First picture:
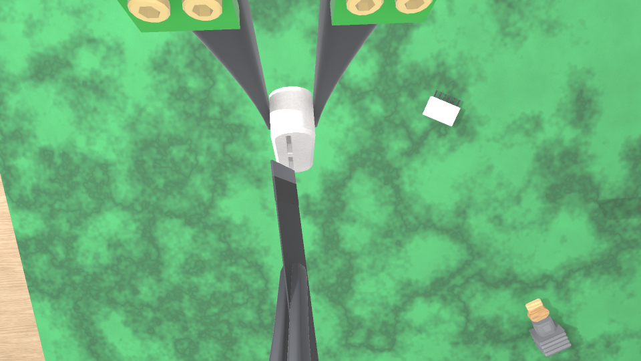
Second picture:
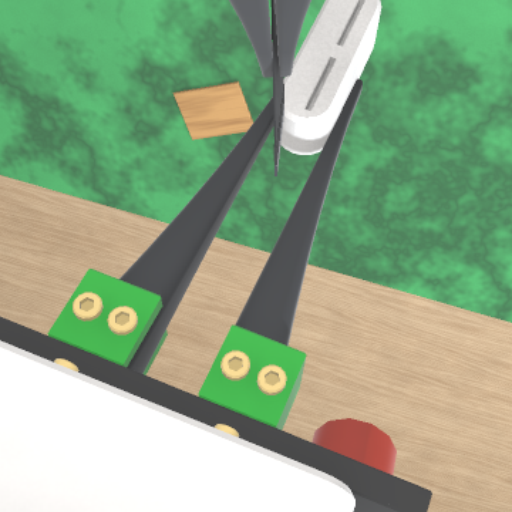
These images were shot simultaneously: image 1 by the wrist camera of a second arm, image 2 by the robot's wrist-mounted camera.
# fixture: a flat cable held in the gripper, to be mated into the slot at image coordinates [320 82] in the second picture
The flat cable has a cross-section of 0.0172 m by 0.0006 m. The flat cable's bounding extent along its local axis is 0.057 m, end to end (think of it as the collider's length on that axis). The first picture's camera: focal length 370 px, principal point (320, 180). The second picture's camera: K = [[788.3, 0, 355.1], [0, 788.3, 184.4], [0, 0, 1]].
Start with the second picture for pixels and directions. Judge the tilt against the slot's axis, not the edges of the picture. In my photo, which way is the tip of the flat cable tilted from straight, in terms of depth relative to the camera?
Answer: Toward the camera
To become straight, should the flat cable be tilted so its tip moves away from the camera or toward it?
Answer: It should be tilted so its tip moves away from the camera.
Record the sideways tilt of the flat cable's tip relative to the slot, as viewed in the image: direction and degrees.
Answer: Right, 2°
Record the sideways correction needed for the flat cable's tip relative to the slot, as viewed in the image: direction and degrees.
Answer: Left, 2°
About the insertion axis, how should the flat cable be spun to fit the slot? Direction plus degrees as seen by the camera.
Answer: CW 18°
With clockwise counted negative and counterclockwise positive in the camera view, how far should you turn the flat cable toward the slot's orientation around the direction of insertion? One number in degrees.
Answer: -18°
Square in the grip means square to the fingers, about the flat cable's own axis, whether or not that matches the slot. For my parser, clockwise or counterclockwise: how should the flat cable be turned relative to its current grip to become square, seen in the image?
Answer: counterclockwise
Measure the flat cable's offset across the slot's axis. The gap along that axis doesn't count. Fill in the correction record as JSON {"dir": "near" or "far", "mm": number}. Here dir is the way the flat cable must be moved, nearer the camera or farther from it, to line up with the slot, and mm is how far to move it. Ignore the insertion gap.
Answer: {"dir": "far", "mm": 30.3}
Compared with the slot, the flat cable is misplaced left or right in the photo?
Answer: Left
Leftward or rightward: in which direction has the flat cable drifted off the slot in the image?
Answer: Leftward
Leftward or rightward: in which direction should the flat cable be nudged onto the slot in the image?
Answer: Rightward
